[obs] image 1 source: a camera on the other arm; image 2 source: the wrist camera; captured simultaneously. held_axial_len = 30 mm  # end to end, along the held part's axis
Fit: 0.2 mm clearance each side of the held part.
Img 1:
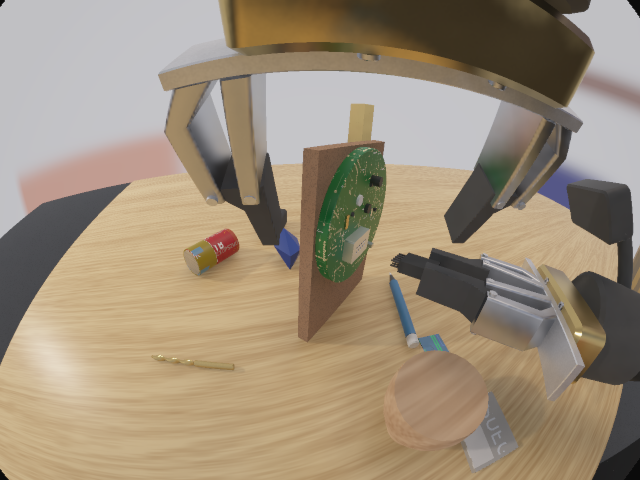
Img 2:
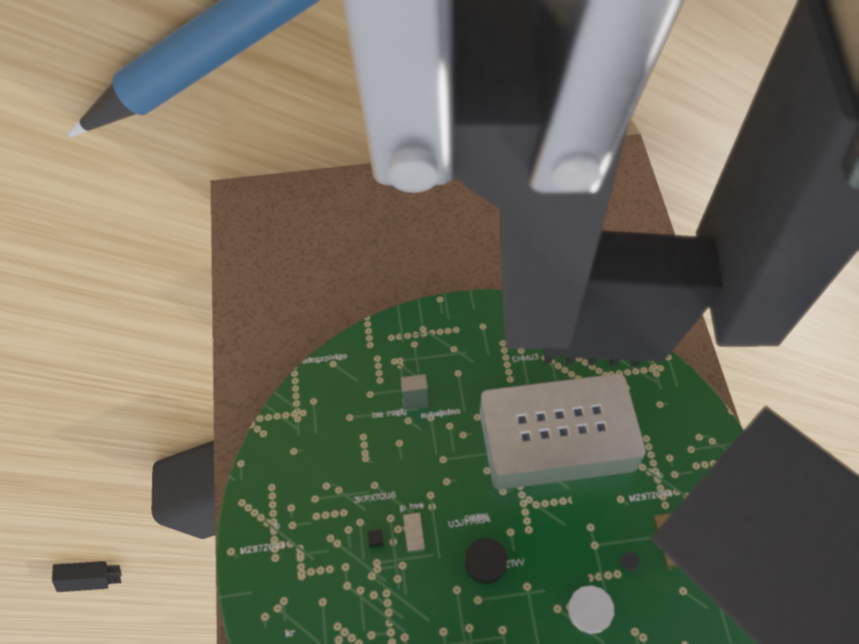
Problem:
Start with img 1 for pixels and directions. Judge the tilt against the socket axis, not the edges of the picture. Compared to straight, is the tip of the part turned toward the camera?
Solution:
No

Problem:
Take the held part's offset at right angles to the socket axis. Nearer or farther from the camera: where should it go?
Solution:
farther

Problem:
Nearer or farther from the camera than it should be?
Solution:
nearer

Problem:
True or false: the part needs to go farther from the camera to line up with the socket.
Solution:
True

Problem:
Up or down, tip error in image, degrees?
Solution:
Down 2.0°

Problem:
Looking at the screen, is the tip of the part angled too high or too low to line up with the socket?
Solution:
Too low

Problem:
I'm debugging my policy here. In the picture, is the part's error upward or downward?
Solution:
Downward
